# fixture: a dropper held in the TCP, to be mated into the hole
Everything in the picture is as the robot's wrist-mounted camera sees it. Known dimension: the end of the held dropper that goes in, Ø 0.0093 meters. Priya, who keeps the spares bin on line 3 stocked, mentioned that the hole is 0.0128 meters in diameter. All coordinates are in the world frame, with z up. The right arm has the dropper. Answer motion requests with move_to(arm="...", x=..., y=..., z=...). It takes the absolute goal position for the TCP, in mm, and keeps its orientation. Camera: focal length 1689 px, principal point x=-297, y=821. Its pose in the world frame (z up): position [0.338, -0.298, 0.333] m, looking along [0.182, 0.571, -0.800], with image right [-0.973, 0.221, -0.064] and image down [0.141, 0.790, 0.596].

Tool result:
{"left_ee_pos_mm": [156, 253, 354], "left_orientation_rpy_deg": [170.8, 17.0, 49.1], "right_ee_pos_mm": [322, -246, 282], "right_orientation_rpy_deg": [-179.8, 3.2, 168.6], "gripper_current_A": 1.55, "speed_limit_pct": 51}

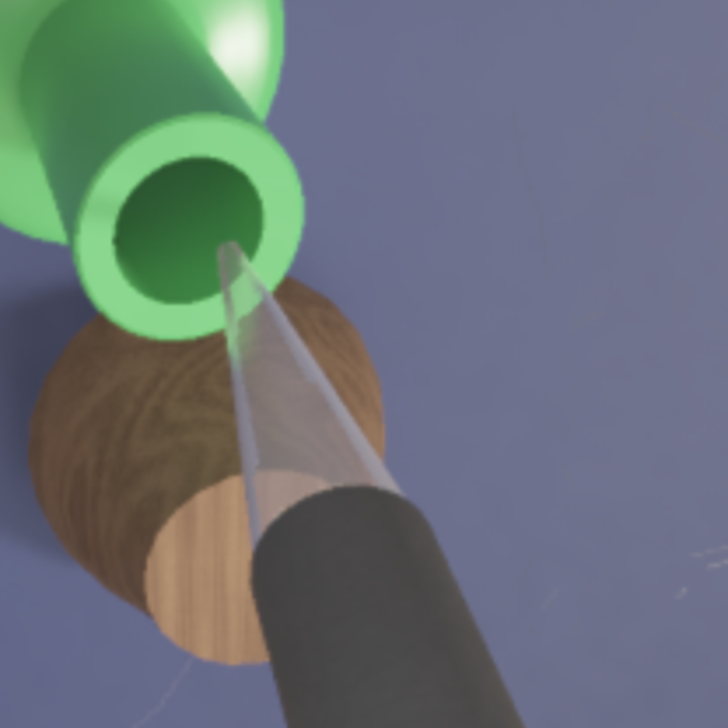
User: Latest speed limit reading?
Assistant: 51%
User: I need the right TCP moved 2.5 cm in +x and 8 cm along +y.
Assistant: move_to(arm="right", x=347, y=-166, z=282)
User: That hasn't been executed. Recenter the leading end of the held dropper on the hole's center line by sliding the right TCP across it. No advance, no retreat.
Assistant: move_to(arm="right", x=324, y=-246, z=282)
